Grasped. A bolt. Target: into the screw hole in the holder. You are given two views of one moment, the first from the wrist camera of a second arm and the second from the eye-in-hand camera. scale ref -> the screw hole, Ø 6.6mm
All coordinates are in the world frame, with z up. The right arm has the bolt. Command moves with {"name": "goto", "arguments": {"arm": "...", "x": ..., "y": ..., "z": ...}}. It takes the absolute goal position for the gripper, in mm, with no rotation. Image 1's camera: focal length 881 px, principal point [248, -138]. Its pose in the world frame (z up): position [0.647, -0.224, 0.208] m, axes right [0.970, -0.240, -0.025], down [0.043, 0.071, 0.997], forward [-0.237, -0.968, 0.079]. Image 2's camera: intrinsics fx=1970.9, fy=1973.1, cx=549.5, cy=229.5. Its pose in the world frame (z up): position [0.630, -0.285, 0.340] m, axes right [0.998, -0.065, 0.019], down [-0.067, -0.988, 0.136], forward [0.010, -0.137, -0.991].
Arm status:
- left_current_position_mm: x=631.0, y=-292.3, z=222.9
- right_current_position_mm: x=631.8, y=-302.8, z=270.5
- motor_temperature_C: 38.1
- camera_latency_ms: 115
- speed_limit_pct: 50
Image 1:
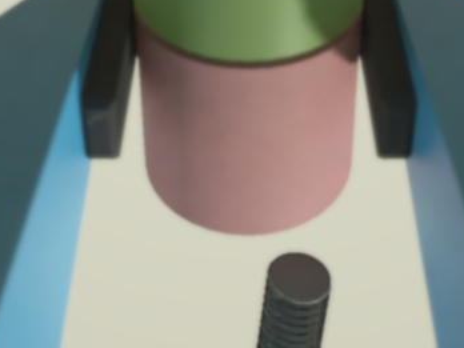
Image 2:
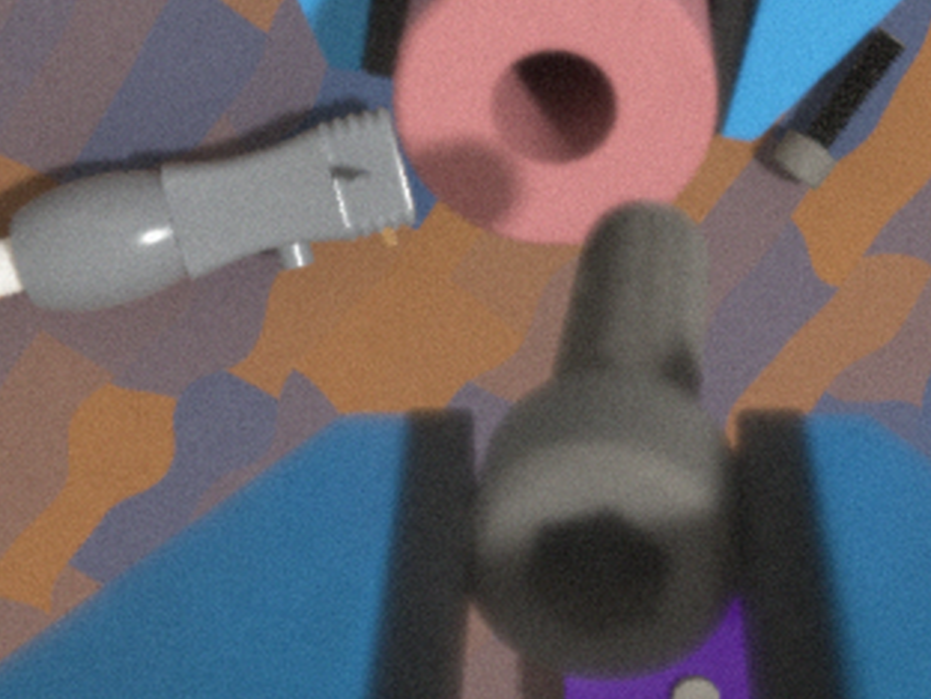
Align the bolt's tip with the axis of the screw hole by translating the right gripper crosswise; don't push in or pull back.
{"name": "goto", "arguments": {"arm": "right", "x": 627.4, "y": -301.7, "z": 270.6}}
